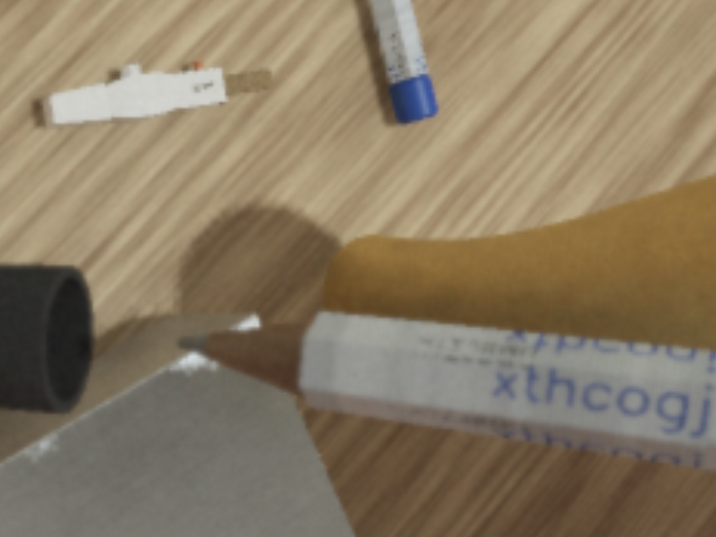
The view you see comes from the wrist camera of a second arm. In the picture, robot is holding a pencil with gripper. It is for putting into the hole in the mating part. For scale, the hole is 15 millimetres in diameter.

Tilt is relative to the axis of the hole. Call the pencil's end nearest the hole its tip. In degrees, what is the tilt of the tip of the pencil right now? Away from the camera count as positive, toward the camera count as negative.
+10.1°

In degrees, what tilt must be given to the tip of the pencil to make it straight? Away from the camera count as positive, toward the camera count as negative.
-10.1°

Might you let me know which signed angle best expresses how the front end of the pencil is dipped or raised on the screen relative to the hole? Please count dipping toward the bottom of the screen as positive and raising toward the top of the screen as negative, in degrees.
-3.9°
